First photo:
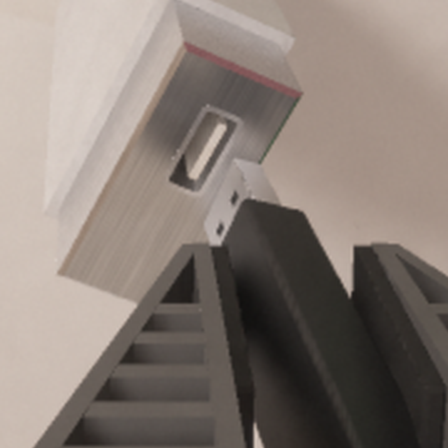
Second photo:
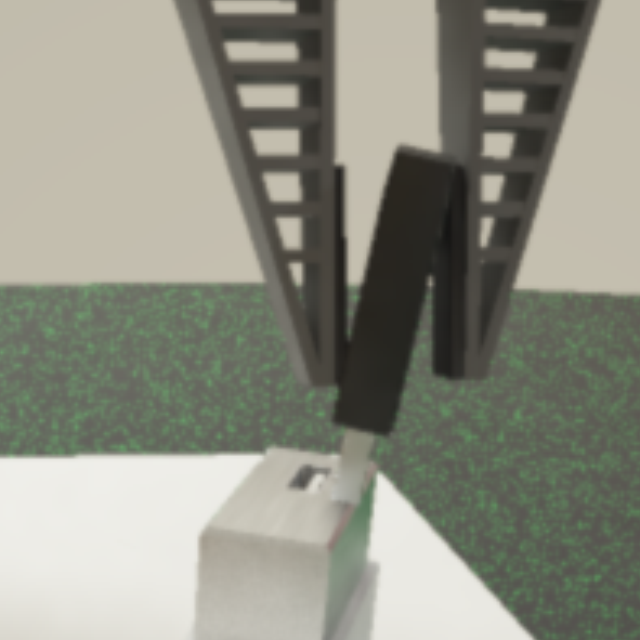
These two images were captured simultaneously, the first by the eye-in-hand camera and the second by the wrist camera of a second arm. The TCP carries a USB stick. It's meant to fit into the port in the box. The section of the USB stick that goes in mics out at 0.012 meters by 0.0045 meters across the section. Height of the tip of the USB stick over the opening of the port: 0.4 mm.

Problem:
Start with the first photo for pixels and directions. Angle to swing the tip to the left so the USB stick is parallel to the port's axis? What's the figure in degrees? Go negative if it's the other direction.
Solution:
-5

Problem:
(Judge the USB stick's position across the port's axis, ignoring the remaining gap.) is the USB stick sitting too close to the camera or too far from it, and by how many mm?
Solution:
too far from the camera, 8 mm

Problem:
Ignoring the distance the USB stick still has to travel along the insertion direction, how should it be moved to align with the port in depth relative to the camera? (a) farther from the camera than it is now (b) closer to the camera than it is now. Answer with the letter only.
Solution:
b

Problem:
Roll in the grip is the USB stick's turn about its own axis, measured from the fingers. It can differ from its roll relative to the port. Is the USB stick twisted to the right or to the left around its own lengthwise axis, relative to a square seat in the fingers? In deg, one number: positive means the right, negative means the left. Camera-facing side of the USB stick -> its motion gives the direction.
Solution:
+21

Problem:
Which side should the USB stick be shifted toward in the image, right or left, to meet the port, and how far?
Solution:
Left, 3 mm

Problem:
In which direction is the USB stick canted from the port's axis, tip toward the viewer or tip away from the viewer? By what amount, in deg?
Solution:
4° toward

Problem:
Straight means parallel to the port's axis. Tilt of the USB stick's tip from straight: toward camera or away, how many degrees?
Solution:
Toward, 4°

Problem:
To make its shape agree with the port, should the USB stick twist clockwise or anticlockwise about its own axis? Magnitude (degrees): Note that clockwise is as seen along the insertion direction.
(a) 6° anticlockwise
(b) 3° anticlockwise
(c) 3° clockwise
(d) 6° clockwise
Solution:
d

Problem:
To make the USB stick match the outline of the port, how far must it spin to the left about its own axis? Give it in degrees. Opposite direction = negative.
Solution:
-6
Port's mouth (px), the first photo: [202, 152]
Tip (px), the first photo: [231, 194]
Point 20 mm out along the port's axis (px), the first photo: [221, 231]
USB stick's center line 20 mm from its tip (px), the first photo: [270, 283]
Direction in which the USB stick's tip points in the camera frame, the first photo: [-0.17, -0.40, 0.90]
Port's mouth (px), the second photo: [309, 478]
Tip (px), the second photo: [347, 490]
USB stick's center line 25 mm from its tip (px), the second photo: [382, 338]
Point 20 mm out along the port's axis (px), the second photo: [321, 357]
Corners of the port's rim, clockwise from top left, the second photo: [302, 464], [332, 468], [317, 492], [285, 487]
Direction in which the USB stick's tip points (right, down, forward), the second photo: [-0.22, 0.88, 0.41]
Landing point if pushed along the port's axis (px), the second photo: [347, 492]
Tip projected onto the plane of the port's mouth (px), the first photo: [231, 193]

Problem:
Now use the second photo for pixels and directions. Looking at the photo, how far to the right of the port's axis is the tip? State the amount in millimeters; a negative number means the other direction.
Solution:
+6

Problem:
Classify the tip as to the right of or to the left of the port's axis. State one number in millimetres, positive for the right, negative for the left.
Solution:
+6
